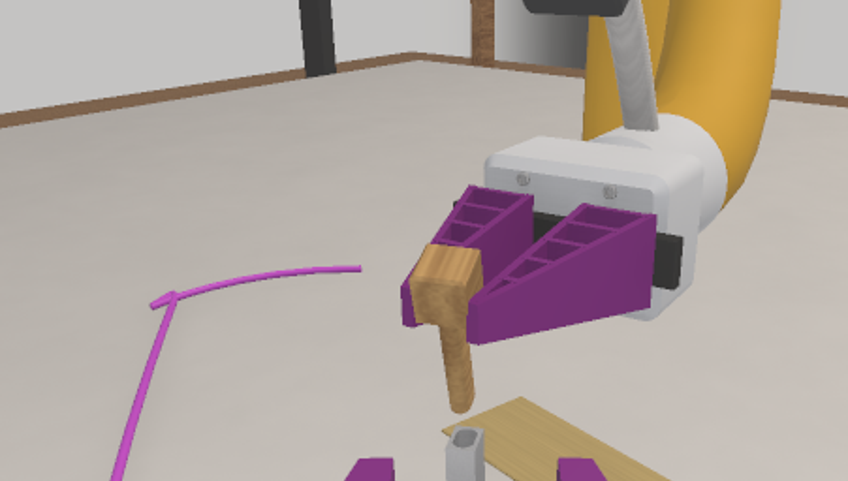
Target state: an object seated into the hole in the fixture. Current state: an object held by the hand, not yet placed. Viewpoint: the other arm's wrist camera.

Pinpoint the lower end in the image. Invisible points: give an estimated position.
(462, 400)
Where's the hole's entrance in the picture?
(465, 438)
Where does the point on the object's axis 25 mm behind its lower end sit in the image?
(455, 347)
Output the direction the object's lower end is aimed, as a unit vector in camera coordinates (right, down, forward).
[0.08, 0.72, 0.69]
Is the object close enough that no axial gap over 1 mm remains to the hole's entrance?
no
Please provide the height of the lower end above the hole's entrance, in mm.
13.3
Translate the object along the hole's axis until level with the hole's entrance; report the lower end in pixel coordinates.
(463, 435)
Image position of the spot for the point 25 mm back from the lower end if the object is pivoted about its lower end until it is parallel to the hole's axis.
(461, 332)
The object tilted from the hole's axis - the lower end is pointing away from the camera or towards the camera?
away
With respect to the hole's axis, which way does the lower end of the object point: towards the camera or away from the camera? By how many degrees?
19 deg away
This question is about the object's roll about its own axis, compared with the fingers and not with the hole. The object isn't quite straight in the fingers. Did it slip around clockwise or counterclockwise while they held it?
It slipped around counterclockwise, 15 degrees.
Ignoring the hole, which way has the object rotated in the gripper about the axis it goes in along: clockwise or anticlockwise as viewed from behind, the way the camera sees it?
anticlockwise
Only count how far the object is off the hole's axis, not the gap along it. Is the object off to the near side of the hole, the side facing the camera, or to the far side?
far
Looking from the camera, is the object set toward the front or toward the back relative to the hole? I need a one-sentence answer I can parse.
It is set toward the back.
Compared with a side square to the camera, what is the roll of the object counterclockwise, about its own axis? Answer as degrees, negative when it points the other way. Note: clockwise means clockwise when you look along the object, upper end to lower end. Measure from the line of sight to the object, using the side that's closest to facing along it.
-22
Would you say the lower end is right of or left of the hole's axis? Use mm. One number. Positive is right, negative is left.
-0.4
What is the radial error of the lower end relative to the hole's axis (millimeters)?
2.0
